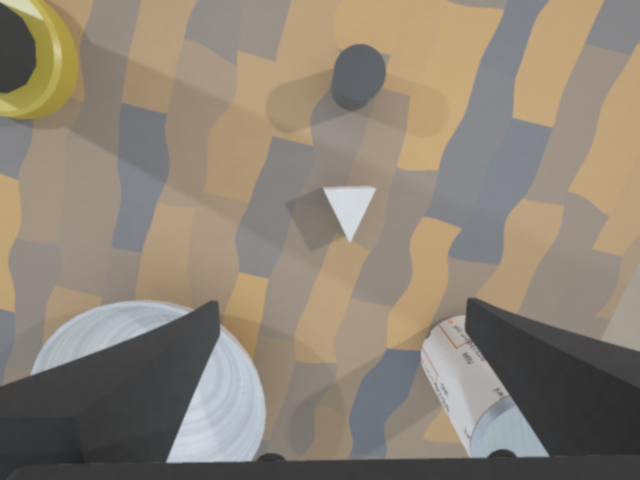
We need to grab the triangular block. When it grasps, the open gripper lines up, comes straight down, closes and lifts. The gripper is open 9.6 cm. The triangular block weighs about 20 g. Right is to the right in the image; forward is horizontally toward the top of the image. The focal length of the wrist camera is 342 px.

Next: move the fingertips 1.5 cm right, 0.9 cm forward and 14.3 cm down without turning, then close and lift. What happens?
It's held firmly, and lifts cleanly.

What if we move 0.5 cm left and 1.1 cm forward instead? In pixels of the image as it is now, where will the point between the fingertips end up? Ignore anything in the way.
[330, 287]
